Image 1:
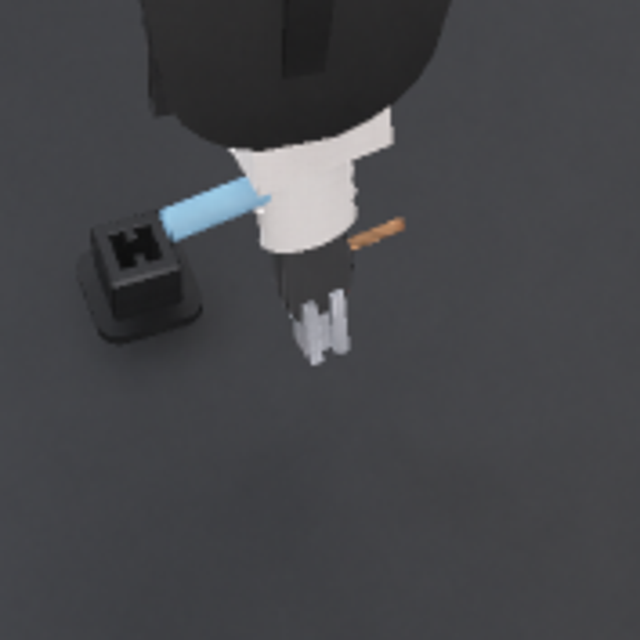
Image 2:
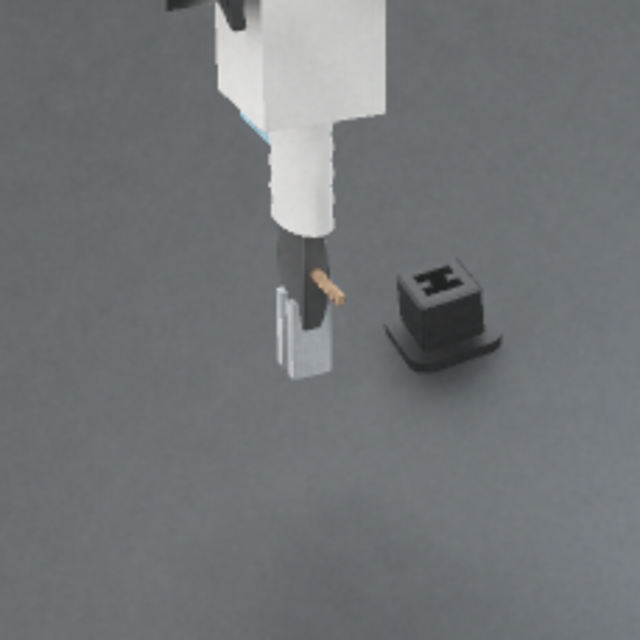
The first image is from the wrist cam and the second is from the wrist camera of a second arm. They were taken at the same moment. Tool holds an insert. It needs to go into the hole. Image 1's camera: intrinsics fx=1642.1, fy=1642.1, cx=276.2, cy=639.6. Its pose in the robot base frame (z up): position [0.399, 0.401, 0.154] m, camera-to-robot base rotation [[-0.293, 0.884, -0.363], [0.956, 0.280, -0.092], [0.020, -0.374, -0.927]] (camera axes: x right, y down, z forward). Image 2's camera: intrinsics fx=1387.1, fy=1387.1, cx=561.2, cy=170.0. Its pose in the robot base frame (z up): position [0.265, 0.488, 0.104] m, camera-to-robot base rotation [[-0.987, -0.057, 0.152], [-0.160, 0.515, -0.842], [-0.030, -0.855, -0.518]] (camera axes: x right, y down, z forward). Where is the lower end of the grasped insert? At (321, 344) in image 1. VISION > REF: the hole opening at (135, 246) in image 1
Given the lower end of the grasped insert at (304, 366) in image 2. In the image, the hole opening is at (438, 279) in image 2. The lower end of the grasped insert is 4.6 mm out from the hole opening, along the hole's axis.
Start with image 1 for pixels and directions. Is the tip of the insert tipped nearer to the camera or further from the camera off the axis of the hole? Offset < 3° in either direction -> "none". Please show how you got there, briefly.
If it were straight, the insert would be seen about 32° from end-on
It's seen about 39° from end-on
Its top leans 39 - 32 = 7° further from the camera, so its tip points nearer to the camera
Answer: Nearer

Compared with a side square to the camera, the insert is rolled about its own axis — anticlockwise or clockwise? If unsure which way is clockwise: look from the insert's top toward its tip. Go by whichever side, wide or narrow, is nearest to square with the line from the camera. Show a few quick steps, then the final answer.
Across its tip, its midline runs from (303, 352) to (340, 336)
Square to the camera, that would run from (301, 347) to (342, 342)
So it's rolled about 19° anticlockwise
Answer: Anticlockwise

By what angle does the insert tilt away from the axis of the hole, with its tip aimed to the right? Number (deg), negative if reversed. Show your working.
Tip at (321, 344)
20 mm back along its center line: (305, 203)
If it were straight, that would be at (332, 222)
The difference has a component of 25.4 px to the left
At about 11.22 px/mm, that's 25.4 / 11.22 = 2.3 mm
Its top leans asin(2.3 / 20) = 7° that way, so its tip points to the right
Answer: 7

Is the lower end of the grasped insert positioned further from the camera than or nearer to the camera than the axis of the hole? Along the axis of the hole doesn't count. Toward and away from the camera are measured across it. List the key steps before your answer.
Image 1: tip at (321, 344), hole at (135, 246)
Image 2: tip at (304, 366), hole at (438, 279)
Let g be the gap along the axis, d the offset away from image 1's camera, and s the offset to the right in image 1
s ≈ 19.0 mm
In image 1 it looks -11.0 mm out along the axis: 0.58 g + 0.81 d - 0.07 s = -11.0
In image 2 it looks -7.5 mm out along the axis: 0.82 g + 0.02 d - 0.58 s = -7.5
Solving: g = 4.7 mm, d = -15.3 mm
Answer: Nearer

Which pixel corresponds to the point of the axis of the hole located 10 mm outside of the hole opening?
(129, 186)

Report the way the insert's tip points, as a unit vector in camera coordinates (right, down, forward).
[0.10, 0.47, 0.88]

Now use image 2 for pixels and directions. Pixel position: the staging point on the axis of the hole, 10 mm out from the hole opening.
(431, 208)

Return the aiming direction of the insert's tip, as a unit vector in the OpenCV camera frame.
[-0.06, 0.91, 0.40]

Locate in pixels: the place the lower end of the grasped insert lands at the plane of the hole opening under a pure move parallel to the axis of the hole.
(309, 400)

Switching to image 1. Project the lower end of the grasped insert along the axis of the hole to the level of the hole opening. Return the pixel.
(319, 368)

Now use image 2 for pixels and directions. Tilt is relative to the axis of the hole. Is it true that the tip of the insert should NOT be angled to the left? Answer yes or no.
yes

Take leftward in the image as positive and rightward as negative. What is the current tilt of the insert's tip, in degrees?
7°
